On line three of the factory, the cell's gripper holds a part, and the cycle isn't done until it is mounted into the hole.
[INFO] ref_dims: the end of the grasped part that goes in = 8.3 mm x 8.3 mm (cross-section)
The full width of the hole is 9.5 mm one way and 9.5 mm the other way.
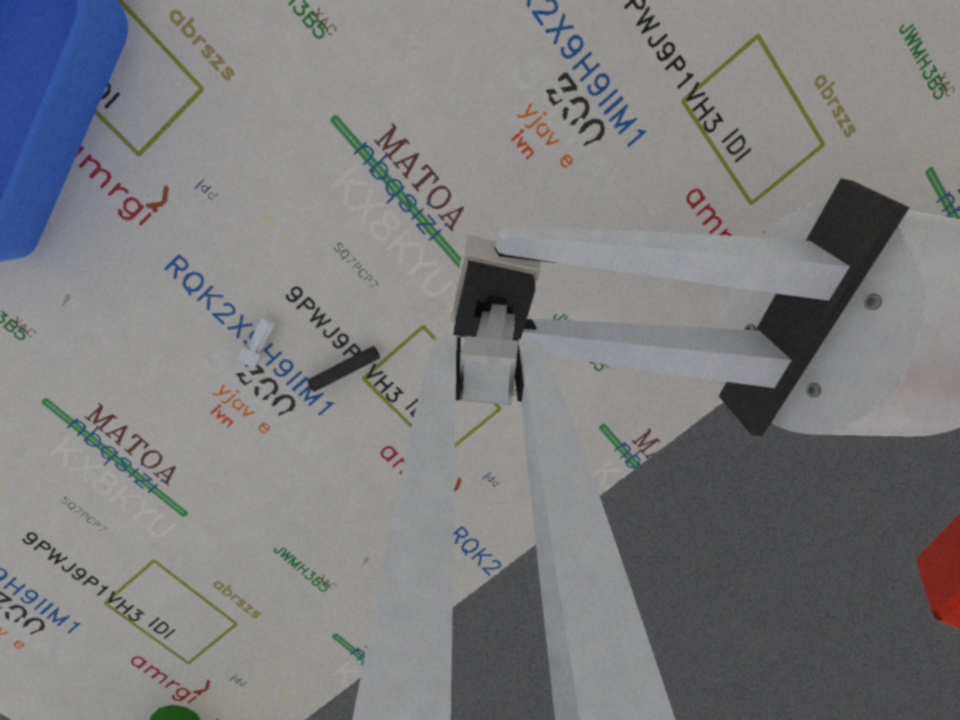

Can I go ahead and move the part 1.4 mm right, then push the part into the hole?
No. That move goes the wrong way. Swing the part's rear end 4° right and 4° farther from the camera, pivoting on its leading end. Roll it 10° clockwise, as seen from its rear end. Shift the part 1.4 mm left. Then guide it straight in.
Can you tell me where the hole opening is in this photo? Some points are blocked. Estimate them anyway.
(493, 313)
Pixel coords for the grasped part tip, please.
(498, 319)
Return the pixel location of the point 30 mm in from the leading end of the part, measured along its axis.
(487, 378)
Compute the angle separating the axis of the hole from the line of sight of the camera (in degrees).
28°
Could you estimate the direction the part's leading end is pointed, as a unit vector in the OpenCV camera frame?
[0.11, -0.49, 0.86]
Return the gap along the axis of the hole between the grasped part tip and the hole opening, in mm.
3.9 mm
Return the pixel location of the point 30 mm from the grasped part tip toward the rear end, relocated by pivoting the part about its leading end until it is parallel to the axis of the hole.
(497, 387)
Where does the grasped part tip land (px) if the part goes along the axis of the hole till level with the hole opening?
(498, 312)
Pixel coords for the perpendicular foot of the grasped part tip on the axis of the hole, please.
(492, 320)
